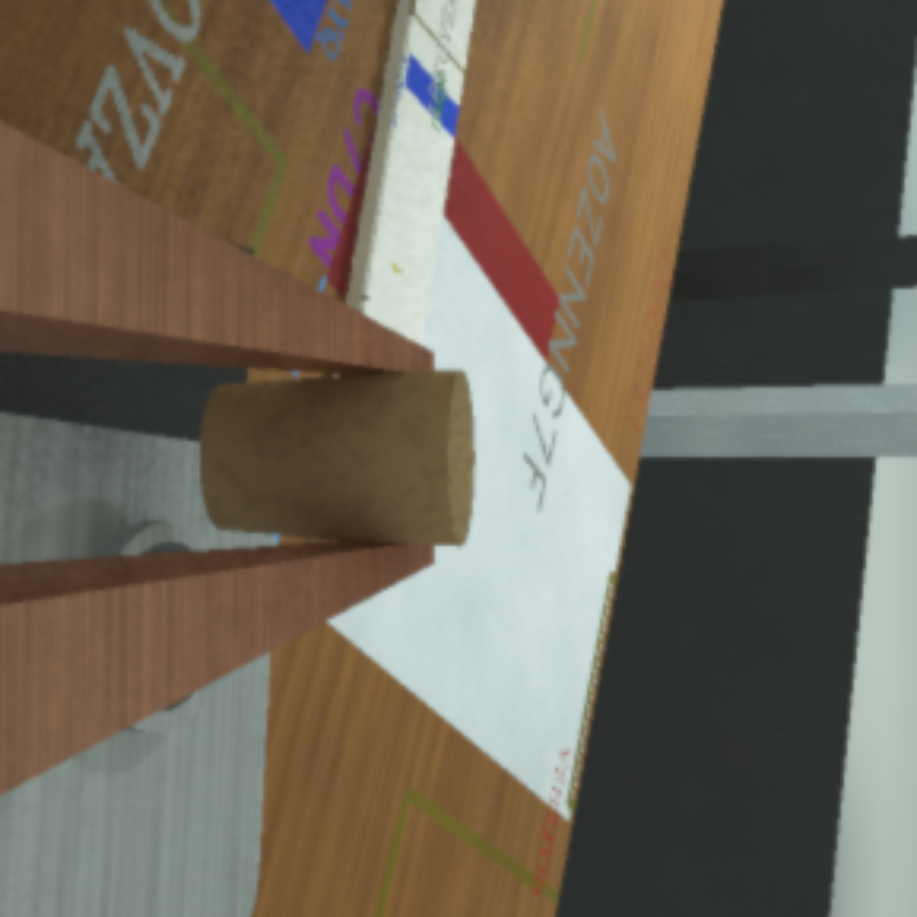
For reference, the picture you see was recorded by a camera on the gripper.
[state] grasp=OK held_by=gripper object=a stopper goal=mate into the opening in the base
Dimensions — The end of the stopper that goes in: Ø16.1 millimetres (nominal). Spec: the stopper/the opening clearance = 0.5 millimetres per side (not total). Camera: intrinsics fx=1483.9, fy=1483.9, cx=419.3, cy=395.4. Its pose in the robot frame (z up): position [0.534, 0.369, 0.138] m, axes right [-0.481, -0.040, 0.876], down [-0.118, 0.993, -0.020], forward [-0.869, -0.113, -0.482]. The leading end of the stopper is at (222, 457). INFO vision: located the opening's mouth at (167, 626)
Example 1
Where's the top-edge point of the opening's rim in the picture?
(171, 541)

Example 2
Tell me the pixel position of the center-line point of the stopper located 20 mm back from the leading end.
(420, 457)

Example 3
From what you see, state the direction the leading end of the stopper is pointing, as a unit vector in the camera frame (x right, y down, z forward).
[-0.98, 0.01, 0.18]

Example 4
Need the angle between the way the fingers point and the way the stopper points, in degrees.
108 degrees

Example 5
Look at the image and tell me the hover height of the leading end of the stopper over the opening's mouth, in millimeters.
6.2 mm

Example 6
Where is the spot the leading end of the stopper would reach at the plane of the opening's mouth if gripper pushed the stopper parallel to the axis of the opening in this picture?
(172, 457)

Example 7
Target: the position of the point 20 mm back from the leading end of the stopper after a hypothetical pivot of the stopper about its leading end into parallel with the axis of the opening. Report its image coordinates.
(397, 457)

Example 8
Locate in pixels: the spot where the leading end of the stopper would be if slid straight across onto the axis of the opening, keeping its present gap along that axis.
(217, 629)

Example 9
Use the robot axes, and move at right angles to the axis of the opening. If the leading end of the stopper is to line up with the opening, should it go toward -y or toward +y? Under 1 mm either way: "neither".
+y

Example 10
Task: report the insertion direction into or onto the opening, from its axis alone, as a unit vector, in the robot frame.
[0.00, 0.00, -1.00]

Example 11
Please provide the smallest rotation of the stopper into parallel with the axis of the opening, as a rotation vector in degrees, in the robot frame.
[-1, 18, 0]

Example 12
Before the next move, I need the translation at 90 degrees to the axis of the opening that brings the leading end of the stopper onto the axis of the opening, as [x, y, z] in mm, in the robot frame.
[-0.6, 17.0, 0.0]

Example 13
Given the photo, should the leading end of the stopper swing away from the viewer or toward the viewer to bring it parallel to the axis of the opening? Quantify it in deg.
away, 18 degrees
